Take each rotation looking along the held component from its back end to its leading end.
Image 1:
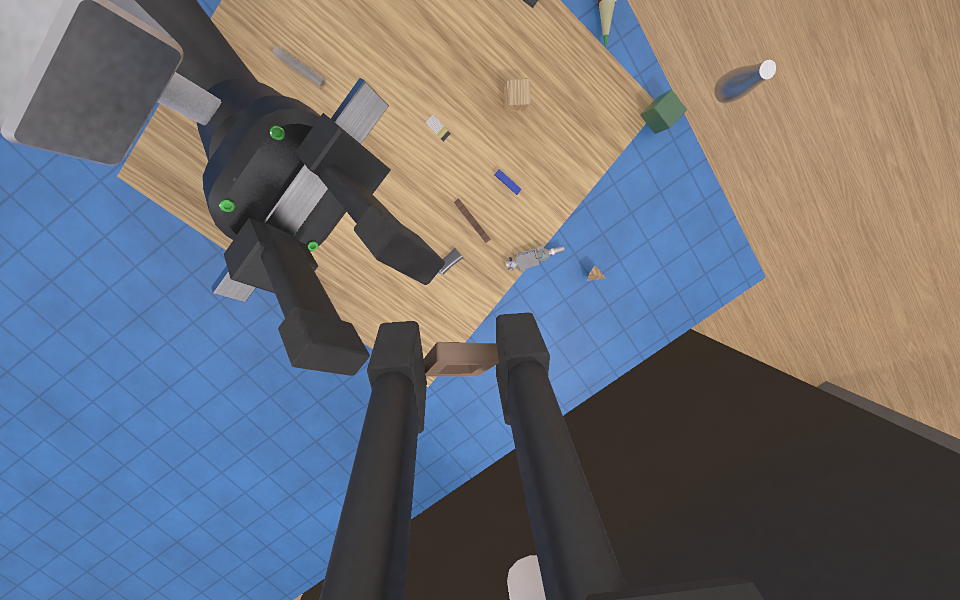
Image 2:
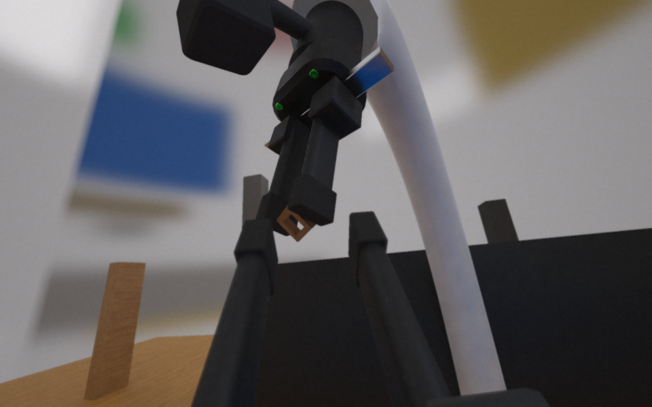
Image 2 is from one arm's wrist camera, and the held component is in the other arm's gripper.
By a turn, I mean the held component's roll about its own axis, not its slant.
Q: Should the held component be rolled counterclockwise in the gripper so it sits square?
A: yes
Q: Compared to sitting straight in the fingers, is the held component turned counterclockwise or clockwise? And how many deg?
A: 19° clockwise
